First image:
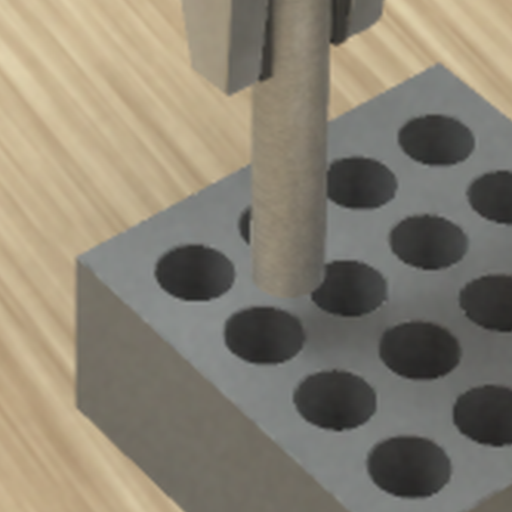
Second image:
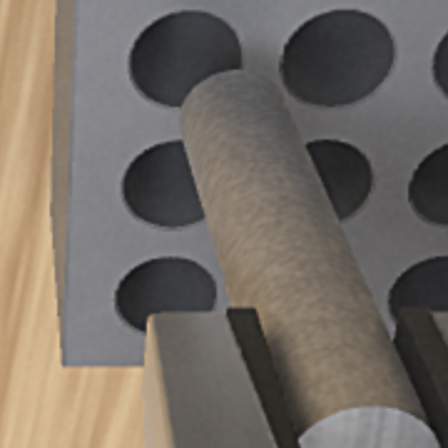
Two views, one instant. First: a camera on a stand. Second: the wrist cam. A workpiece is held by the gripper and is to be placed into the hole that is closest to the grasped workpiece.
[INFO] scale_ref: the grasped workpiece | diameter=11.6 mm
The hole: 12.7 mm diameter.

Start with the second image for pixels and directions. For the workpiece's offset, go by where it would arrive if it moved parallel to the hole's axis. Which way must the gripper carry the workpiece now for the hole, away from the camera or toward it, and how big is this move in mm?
Toward the camera, 1 mm.
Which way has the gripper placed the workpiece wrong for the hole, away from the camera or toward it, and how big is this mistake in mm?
Away from the camera, 1 mm.
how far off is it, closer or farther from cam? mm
farther, 1 mm
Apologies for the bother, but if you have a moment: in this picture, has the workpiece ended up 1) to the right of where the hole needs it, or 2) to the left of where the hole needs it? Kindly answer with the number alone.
1
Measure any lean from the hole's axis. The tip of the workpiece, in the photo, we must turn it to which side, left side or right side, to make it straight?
right
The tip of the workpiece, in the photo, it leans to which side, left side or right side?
left
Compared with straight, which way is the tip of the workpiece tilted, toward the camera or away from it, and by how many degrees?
Away from the camera, 4°
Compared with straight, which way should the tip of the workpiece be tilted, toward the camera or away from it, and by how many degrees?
Toward the camera, 4°
